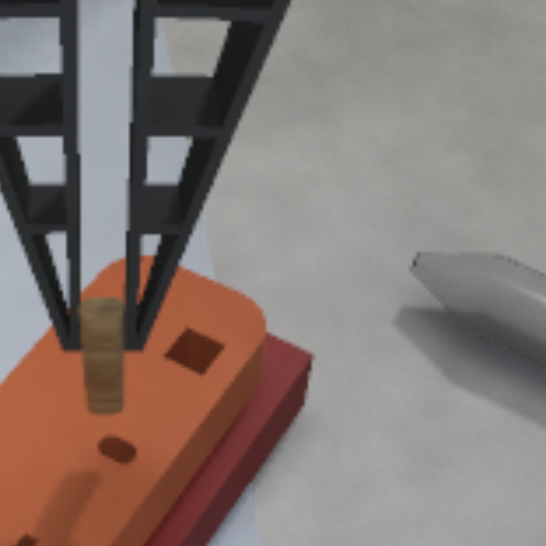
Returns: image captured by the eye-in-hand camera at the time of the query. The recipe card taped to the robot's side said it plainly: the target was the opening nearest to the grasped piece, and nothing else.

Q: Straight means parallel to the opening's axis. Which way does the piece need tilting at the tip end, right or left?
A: Right
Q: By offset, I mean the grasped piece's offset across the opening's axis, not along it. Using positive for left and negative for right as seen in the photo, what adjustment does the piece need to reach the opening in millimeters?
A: -1 mm
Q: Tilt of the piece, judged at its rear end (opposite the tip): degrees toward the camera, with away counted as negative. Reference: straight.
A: 7°
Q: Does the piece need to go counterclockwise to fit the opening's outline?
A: No
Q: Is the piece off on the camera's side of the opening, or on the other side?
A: the other side
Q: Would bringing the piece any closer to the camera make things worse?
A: No
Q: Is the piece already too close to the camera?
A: No
